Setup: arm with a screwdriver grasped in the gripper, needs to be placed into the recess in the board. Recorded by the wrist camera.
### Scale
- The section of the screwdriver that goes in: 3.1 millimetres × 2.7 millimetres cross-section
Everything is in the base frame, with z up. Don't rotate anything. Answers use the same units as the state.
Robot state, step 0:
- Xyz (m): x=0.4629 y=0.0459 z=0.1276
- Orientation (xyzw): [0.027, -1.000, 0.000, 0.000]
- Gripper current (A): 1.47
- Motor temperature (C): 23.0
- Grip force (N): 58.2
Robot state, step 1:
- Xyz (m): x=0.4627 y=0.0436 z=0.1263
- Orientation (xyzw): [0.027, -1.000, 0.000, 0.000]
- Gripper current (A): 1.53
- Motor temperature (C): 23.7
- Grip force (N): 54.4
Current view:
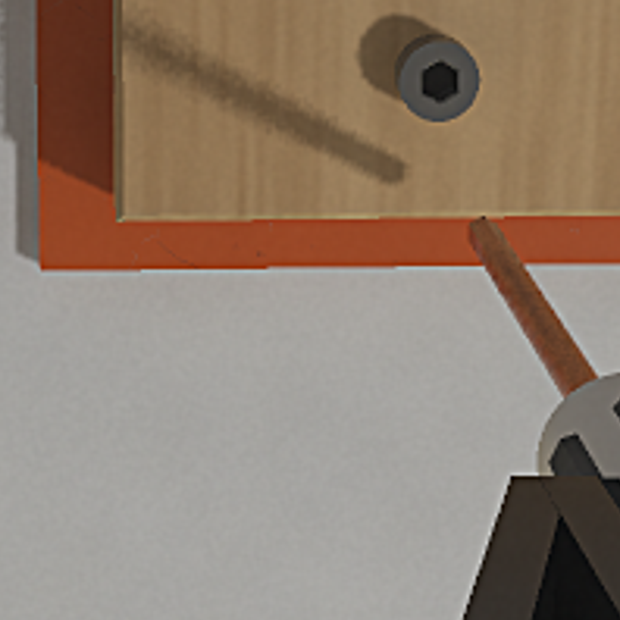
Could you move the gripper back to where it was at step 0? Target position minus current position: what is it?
x=0.0002 y=0.0023 z=0.0013
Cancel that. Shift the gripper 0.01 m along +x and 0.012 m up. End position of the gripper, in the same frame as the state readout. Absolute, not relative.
x=0.4727 y=0.0436 z=0.1383
